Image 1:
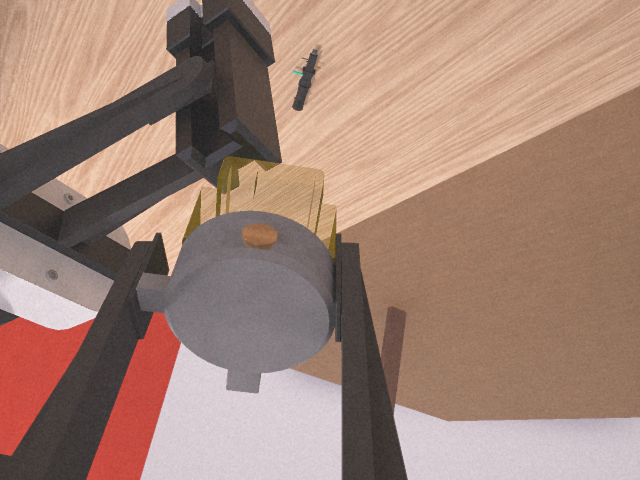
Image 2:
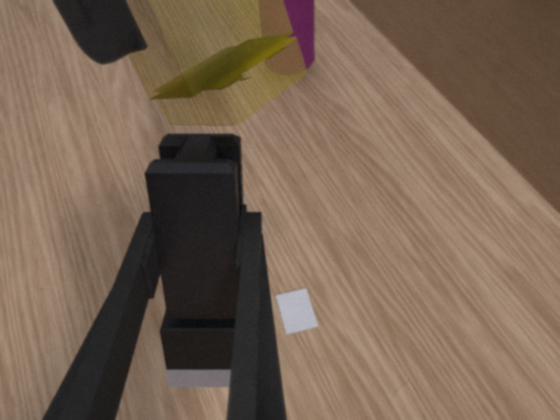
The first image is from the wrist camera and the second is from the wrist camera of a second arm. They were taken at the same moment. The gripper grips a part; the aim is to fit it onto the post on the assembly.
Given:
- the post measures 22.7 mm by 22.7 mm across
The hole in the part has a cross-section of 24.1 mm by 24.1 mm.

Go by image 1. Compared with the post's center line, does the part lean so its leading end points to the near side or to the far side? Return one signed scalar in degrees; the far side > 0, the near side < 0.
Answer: +16

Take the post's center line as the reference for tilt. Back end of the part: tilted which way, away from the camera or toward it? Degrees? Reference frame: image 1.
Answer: Toward the camera, 16°

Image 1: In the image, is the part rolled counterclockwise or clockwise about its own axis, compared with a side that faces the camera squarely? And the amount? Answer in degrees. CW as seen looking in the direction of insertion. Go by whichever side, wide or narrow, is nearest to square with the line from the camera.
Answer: counterclockwise, 3 degrees

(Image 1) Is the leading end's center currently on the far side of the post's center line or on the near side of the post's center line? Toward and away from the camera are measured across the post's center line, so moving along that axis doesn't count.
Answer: far side

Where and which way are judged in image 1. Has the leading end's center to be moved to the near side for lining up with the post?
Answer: yes

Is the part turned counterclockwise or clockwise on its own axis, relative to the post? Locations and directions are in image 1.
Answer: clockwise

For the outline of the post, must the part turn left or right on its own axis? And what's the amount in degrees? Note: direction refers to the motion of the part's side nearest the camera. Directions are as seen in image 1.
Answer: left, 41 degrees

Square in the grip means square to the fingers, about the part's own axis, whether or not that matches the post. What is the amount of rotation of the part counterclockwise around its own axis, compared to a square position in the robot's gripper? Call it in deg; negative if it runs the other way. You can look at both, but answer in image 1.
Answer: -9

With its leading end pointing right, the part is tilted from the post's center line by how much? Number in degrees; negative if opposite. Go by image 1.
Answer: +10

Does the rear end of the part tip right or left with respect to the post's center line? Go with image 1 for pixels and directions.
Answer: left

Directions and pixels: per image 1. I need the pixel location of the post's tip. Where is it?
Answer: [230, 163]

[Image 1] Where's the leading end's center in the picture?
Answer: [269, 204]

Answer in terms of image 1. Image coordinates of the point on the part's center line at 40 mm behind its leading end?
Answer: [253, 294]

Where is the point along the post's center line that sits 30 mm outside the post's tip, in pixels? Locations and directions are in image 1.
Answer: [236, 243]

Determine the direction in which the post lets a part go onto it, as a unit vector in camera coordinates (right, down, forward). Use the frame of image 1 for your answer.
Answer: [-0.15, -0.79, 0.60]

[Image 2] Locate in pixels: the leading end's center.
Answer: [237, 98]

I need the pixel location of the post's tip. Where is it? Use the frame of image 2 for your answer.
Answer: [195, 147]

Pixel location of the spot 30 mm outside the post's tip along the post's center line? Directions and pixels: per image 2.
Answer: [184, 30]

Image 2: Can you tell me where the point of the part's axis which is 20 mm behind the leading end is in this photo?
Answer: [207, 23]

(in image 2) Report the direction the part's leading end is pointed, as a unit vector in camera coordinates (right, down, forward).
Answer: [0.33, 0.81, 0.49]

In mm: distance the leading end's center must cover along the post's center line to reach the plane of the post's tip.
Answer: 11.6 mm

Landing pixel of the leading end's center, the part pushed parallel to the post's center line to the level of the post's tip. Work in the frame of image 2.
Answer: [239, 139]

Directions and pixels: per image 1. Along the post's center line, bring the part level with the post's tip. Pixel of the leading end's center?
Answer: [266, 176]
